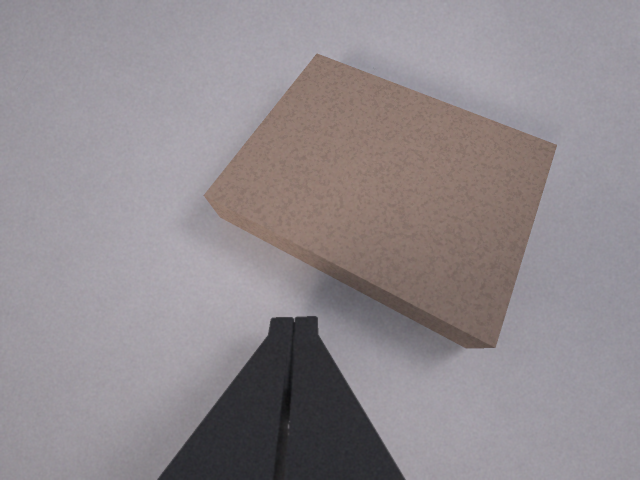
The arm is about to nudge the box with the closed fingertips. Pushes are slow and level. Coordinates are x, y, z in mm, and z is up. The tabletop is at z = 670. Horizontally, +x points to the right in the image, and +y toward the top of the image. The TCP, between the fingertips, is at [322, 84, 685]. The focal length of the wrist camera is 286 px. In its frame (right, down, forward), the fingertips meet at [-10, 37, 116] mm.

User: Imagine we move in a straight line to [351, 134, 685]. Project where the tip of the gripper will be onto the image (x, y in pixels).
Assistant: [359, 220]

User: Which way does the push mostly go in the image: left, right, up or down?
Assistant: up

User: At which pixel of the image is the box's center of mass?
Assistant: [382, 182]

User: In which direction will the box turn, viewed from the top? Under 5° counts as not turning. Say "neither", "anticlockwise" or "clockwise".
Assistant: neither
